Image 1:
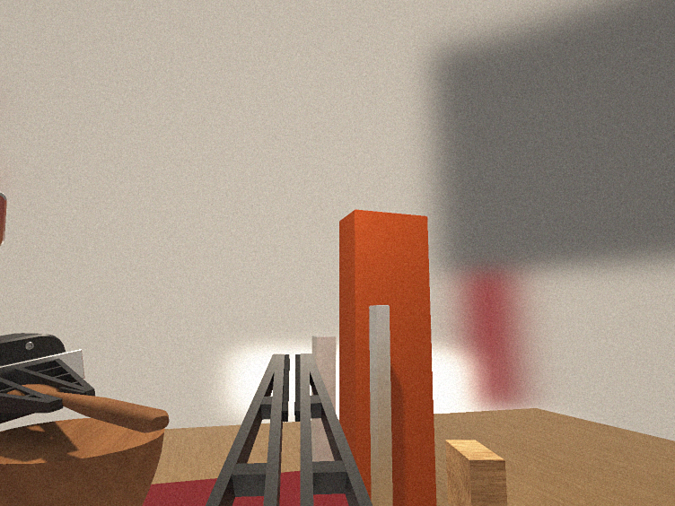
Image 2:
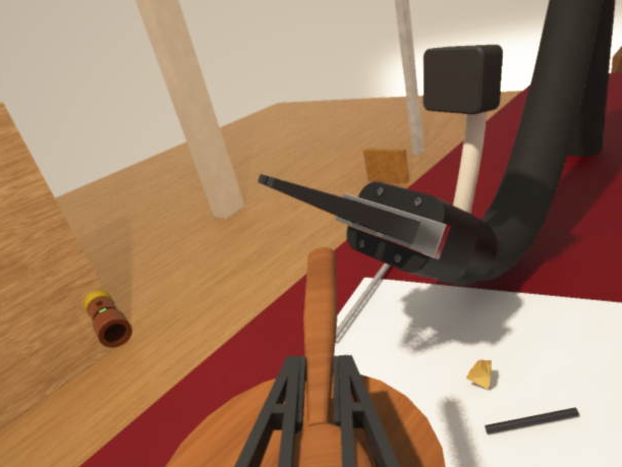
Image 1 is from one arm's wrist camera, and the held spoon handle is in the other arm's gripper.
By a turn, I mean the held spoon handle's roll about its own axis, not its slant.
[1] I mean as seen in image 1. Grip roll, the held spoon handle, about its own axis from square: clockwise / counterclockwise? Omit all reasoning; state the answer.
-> Clockwise
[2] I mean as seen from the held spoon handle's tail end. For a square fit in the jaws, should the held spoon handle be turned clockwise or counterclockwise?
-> Clockwise
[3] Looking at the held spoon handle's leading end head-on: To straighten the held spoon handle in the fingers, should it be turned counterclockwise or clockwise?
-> Counterclockwise
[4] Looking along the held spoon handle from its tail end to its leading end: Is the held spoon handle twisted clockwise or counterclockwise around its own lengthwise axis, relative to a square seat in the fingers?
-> Counterclockwise
